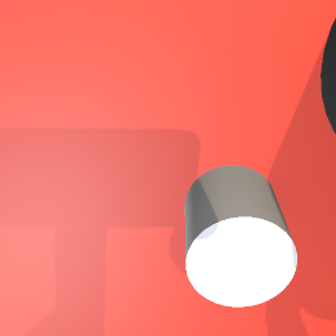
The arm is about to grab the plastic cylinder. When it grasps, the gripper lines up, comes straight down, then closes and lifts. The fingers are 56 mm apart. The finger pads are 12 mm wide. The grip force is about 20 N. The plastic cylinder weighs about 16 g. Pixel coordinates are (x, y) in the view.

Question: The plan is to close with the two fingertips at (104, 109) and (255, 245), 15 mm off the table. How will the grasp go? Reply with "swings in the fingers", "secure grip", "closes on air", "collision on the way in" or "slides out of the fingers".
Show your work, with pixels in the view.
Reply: Way in: a finger hits the plastic cylinder at (281, 266).
Answer: collision on the way in
